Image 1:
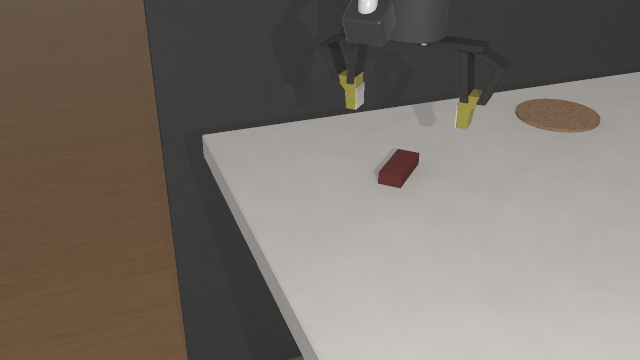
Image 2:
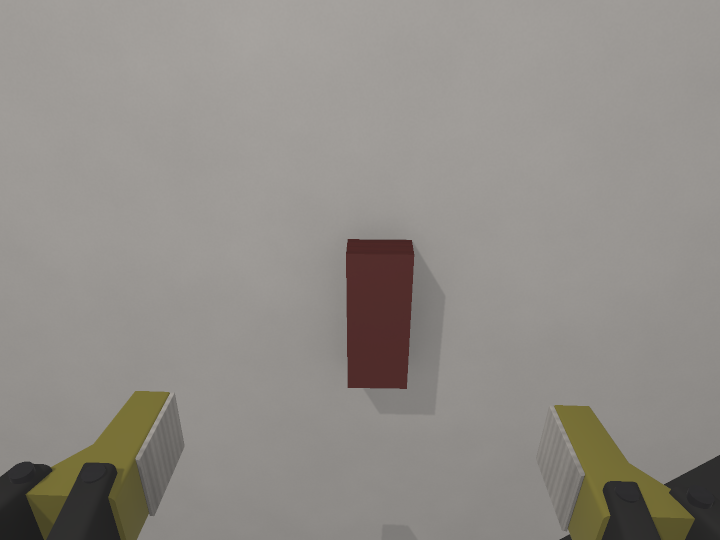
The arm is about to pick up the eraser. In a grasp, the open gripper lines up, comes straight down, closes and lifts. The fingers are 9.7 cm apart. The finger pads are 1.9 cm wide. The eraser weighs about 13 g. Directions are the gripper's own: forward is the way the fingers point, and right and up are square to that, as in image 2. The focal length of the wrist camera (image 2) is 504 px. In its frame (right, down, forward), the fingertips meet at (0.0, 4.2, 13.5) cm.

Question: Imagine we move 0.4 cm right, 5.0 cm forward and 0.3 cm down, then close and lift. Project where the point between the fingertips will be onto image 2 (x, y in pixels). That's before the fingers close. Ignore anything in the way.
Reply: (375, 331)

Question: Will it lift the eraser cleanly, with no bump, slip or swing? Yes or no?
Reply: No
